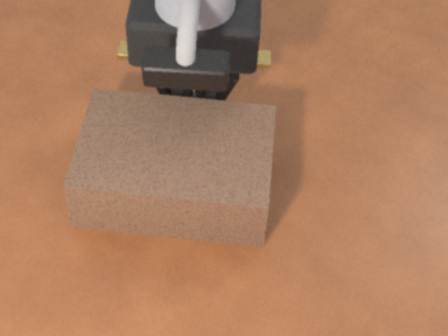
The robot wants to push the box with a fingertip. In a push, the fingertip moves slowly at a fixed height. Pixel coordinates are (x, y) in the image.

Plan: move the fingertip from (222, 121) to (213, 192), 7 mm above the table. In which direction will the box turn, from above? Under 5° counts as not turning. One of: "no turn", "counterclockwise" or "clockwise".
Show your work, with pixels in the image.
In the image, it goes mostly down.
The center of mass is at (175, 165). Projected to the push's height, it's at (175, 180).
The push's line passes right of the center of mass.
Pushing down, right of the center of mass, turns it clockwise.
Answer: clockwise
